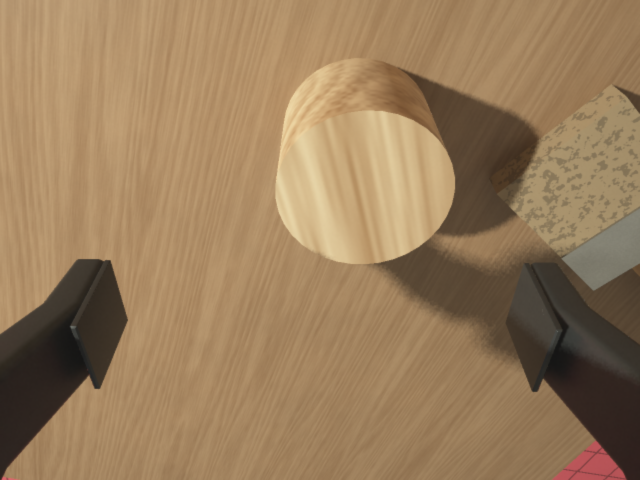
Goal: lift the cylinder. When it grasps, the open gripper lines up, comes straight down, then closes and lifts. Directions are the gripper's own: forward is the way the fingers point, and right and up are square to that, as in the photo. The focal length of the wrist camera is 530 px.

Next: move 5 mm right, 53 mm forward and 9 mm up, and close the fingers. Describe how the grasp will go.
It's held firmly, and lifts cleanly.

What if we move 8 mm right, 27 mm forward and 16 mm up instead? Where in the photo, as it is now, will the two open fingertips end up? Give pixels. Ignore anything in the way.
(163, 188) and (527, 191)

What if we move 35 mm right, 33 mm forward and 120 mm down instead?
(276, 439) and (509, 440)

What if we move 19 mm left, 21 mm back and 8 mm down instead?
(24, 369) and (454, 372)

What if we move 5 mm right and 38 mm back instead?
(90, 410) and (589, 413)

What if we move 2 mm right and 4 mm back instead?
(122, 302) and (525, 305)

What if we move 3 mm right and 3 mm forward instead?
(135, 282) and (521, 285)

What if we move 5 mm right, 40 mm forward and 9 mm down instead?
(177, 231) and (488, 234)
